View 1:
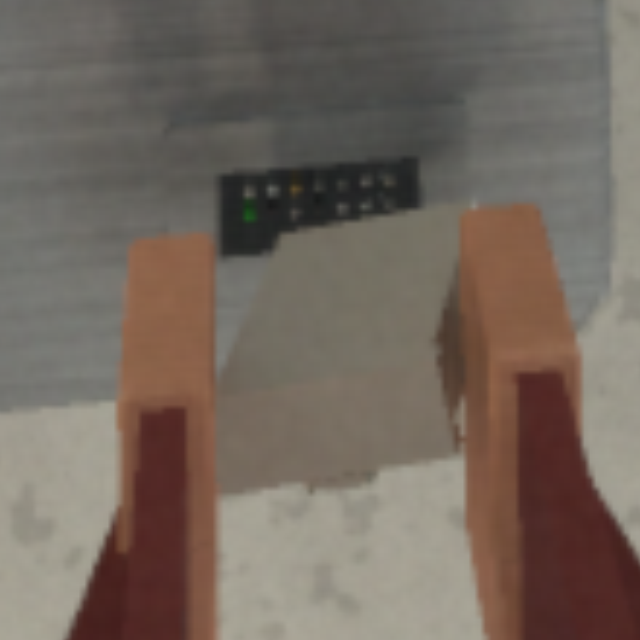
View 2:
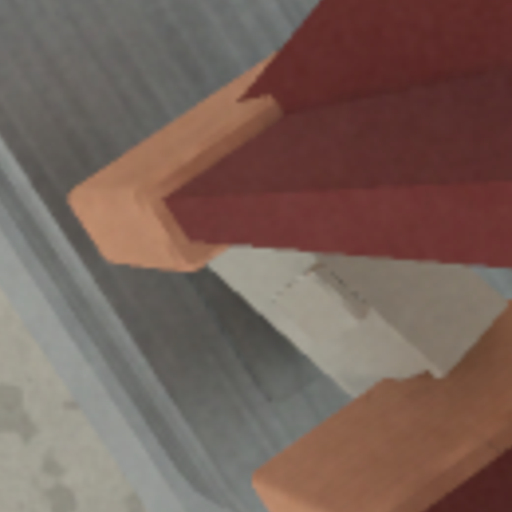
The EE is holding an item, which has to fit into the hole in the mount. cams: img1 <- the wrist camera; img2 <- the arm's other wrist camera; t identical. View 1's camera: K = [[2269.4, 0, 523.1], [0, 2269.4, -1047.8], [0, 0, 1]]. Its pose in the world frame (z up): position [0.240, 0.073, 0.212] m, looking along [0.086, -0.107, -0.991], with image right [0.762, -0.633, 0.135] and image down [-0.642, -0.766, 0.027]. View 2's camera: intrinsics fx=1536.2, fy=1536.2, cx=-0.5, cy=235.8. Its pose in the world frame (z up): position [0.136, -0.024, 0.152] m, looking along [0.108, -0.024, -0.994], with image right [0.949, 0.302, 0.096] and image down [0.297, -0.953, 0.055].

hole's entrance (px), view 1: (319, 207)
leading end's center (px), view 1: (386, 253)
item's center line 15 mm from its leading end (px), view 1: (352, 353)
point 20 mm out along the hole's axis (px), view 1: (331, 335)
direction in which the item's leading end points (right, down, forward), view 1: [0.12, 0.05, 0.99]
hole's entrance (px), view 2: (268, 238)
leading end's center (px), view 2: (303, 303)
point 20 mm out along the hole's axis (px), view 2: (355, 242)
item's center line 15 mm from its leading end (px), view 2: (344, 273)
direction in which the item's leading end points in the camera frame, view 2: [-0.02, 0.20, 0.98]
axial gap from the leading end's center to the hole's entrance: 5 mm
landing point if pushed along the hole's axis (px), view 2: (283, 300)
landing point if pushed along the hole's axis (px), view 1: (382, 224)

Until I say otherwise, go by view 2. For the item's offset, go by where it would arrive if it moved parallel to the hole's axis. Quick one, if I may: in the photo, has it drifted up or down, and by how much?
Down, 5 mm

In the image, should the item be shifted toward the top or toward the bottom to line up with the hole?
Toward the top

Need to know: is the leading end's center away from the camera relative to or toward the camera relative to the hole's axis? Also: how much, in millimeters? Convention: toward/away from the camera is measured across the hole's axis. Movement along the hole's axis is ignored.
away, 2 mm

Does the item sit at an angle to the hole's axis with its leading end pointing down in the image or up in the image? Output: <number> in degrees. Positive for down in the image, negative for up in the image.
11

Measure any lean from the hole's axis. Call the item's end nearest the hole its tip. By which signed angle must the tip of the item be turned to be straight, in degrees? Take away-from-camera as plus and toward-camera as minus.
-9°

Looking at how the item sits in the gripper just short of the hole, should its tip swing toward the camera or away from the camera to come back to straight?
Its tip should swing 9° toward the camera.

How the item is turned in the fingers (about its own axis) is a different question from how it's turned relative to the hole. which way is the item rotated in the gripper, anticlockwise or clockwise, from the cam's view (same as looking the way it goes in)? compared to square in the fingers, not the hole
anticlockwise

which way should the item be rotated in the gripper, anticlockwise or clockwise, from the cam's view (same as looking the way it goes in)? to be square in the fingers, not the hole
clockwise

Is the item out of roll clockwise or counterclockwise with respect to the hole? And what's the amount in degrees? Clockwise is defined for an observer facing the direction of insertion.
counterclockwise, 12°

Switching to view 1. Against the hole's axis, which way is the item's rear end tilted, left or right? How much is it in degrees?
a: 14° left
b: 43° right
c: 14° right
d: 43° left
a

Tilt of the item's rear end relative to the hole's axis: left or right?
left
